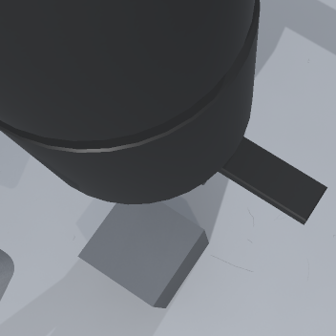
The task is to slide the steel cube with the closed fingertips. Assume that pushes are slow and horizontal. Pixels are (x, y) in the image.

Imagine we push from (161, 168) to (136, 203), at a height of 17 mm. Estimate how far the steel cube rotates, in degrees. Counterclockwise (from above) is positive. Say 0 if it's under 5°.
6
